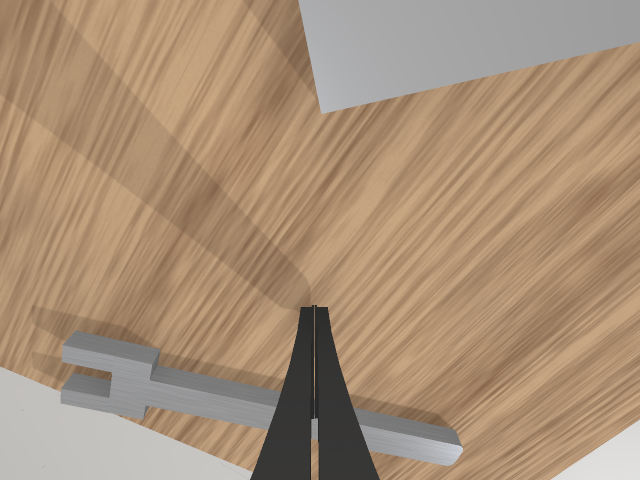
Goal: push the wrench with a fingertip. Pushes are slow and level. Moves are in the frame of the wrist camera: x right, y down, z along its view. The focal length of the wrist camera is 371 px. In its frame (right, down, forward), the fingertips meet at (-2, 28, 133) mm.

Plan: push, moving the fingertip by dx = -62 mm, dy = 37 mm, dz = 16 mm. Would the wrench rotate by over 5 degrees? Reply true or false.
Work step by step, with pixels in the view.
The push goes from (314, 318) to (161, 402).
In the view, it goes mostly left.
The center of mass is at (258, 407).
The push's line passes above the center of mass.
Pushing left, above the center of mass, turns it counterclockwise.
Answer: true
